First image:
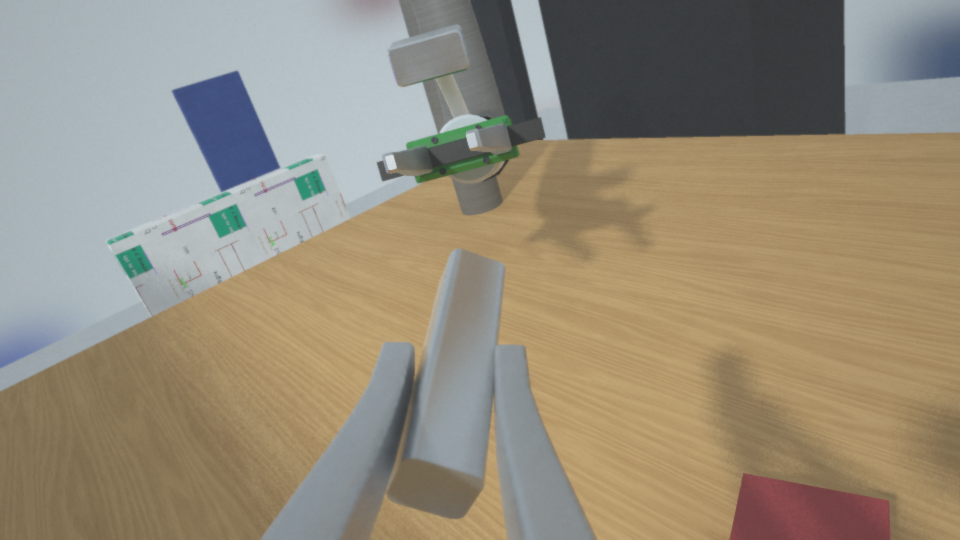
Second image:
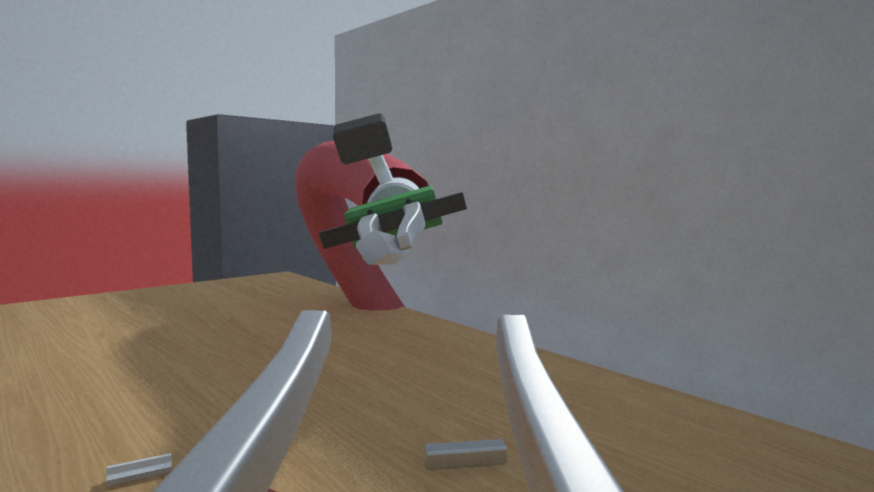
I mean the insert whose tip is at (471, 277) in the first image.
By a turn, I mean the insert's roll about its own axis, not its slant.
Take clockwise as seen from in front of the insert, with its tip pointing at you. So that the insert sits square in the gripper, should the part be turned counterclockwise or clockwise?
Clockwise
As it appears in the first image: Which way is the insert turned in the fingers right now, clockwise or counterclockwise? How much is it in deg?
Clockwise, 19 degrees
